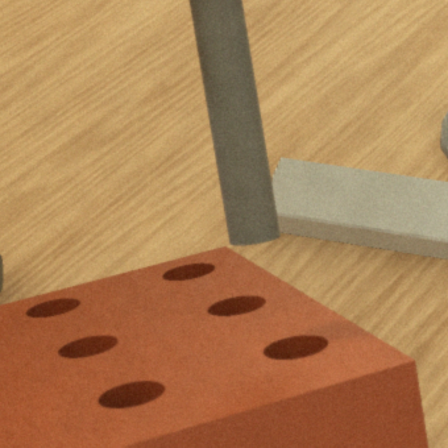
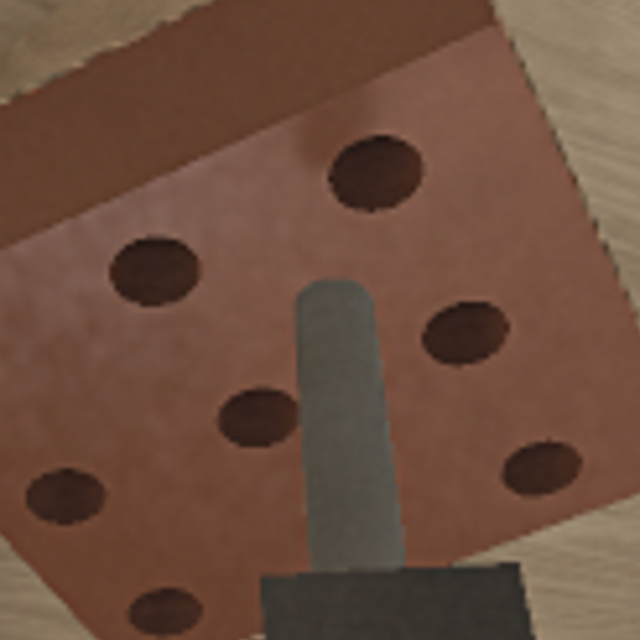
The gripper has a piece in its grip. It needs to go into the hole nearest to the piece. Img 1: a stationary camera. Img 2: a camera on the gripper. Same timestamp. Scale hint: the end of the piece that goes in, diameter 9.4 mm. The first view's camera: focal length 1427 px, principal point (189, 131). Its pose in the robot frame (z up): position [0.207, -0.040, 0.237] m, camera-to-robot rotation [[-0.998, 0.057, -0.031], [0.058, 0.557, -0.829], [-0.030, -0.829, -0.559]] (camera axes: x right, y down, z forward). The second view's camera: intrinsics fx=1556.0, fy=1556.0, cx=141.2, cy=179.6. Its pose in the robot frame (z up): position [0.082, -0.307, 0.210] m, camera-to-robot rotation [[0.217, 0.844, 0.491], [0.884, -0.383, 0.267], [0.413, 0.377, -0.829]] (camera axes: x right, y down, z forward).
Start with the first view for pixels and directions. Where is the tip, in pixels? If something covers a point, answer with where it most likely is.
(255, 239)
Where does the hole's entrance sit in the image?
(295, 347)
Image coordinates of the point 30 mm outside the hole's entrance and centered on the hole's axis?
(268, 186)
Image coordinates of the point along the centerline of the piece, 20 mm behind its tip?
(237, 132)
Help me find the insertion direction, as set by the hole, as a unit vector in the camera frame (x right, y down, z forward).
[0.17, 0.97, 0.18]
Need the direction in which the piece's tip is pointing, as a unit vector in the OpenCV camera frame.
[0.17, 0.98, 0.10]
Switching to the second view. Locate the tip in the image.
(333, 307)
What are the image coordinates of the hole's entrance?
(376, 174)
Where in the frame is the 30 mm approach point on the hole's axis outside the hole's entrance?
(424, 338)
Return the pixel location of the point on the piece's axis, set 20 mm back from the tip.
(345, 434)
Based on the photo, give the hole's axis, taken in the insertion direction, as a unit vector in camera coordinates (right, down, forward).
[-0.05, -0.60, 0.80]
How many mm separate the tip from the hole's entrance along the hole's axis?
19 mm
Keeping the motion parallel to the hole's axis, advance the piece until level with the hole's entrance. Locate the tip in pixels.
(311, 210)
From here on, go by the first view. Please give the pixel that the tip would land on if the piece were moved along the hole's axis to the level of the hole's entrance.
(271, 335)
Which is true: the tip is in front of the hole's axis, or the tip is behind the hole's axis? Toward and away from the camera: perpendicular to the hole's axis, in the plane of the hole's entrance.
behind
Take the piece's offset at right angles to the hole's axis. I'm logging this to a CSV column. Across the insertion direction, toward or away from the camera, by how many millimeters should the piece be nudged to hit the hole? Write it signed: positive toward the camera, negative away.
9
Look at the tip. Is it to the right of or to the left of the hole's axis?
left
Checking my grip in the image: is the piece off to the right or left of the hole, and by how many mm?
Left, 4 mm
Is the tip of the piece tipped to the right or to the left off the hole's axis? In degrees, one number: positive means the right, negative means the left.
0
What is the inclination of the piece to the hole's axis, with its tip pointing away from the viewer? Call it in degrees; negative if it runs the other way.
-5
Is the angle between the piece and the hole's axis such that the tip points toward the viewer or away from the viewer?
toward
